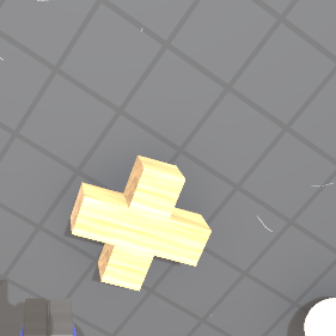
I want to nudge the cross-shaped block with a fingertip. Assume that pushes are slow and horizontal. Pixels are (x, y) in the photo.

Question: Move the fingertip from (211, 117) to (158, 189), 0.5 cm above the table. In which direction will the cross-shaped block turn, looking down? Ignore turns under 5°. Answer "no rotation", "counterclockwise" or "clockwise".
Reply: no rotation

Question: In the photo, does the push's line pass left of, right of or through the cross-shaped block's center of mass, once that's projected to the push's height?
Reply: Through it

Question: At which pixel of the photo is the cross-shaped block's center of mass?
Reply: (138, 224)
